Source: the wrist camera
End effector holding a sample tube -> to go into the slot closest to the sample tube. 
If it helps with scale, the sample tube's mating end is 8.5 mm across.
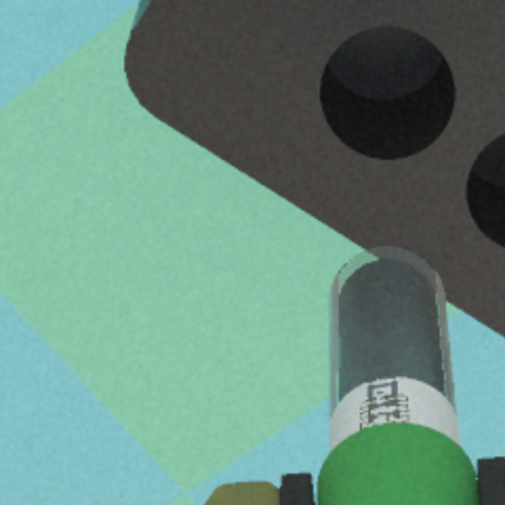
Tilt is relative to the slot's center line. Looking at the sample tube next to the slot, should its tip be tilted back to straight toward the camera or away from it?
Its tip should be tilted back away from the camera.
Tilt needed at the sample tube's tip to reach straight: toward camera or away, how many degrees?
Away, 5.5°
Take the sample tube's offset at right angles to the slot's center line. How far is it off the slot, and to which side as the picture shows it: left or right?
1.2 mm to the left
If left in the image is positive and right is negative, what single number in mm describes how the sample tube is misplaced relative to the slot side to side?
+1.2 mm
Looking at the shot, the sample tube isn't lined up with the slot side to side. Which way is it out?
Left
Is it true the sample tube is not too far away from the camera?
No
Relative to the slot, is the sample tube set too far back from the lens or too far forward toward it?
Too far back from the lens, 3.4 mm.
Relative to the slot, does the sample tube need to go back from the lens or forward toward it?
Forward toward the lens, 3.4 mm.
